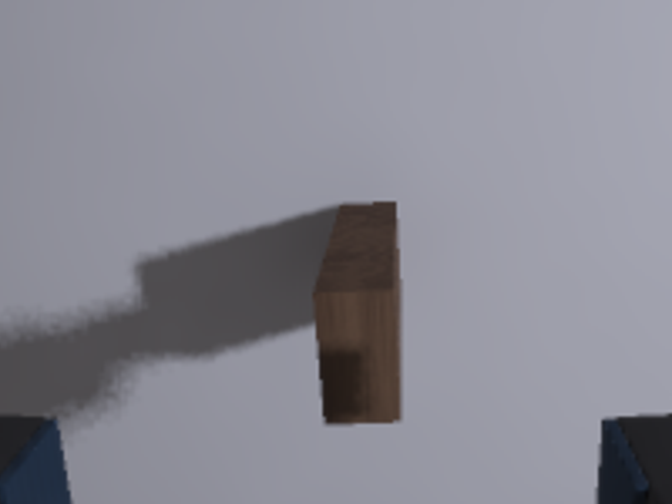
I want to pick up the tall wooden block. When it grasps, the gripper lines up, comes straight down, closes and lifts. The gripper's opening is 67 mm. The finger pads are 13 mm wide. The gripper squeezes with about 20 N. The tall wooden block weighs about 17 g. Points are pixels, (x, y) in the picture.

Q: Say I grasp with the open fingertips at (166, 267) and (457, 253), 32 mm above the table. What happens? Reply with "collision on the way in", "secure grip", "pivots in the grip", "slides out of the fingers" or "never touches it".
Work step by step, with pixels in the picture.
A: Way in: clear.
The fingers overlap it by 44 mm from their tips.
Width at the pads: 21 mm
Once gripped, the pads press on it head-on.
Weight: about 17 g
Center of mass: (365, 295), 9 mm horizontally from the middle of where it's gripped
The pads can hold that.
Answer: secure grip
